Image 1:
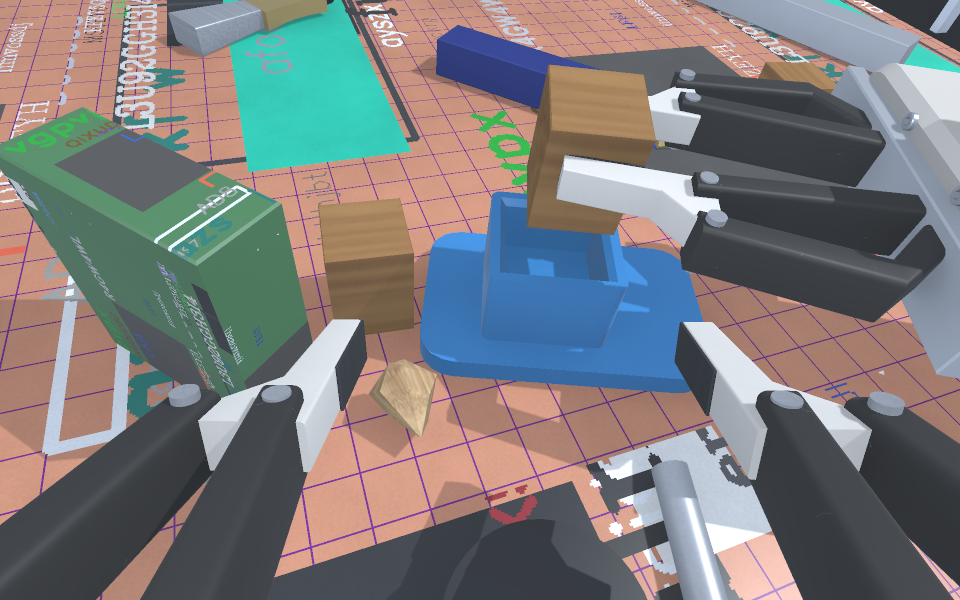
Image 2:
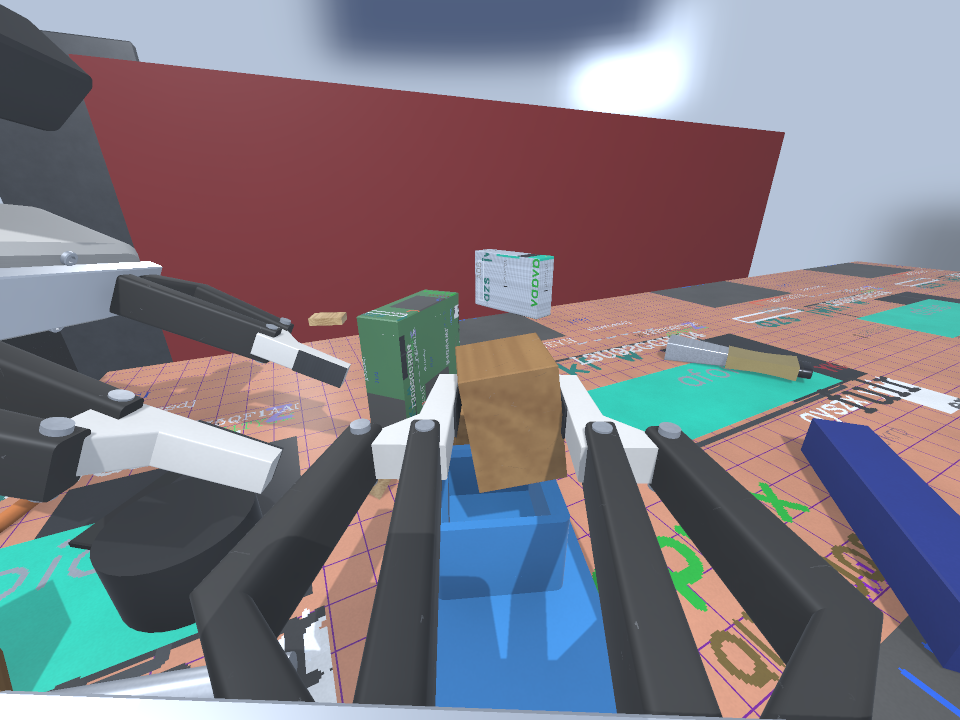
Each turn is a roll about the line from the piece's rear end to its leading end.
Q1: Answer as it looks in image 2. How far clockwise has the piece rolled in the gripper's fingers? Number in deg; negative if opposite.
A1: -7
